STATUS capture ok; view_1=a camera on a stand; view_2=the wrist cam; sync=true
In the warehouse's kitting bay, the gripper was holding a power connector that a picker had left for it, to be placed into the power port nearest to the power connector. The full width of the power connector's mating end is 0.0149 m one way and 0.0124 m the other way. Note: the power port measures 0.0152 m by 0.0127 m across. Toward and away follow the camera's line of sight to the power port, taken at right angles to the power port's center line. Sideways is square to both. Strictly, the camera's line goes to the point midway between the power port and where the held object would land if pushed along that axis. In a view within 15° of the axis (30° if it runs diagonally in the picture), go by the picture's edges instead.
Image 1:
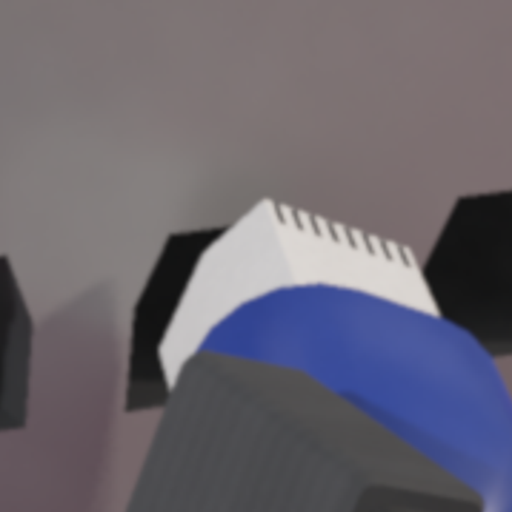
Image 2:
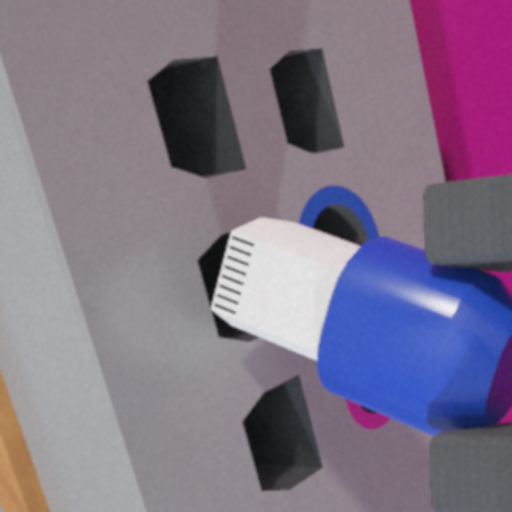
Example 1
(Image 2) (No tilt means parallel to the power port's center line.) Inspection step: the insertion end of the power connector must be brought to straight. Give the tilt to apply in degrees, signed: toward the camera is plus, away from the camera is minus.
-7°
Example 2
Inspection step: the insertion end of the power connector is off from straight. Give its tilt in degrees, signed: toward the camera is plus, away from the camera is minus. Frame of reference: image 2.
7°
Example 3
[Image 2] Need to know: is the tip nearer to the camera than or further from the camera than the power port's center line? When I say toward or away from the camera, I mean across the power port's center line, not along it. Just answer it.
Nearer
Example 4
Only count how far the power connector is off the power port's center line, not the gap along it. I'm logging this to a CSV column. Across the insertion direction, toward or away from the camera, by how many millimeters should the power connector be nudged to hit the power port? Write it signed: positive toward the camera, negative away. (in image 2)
-2
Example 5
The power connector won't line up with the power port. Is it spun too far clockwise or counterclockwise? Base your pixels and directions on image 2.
It's spun 18° too far clockwise.
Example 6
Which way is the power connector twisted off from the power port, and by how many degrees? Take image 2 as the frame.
Clockwise, 18°
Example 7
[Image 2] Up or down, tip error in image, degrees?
Up 22°
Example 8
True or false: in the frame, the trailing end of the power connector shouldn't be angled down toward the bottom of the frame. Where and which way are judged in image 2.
True
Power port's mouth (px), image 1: [230, 312]
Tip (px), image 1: [297, 303]
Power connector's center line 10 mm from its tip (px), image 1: [320, 365]
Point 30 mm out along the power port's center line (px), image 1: [480, 485]
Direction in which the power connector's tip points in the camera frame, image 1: [-0.01, -0.46, 0.89]
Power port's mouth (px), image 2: [242, 286]
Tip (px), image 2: [251, 271]
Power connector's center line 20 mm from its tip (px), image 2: [376, 320]
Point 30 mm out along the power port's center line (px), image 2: [420, 273]
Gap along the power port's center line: 4 mm
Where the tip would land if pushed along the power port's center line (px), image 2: [226, 273]
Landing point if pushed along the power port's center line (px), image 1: [263, 280]
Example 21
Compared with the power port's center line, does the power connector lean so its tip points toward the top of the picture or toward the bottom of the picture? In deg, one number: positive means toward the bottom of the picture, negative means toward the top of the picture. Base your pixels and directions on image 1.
-15
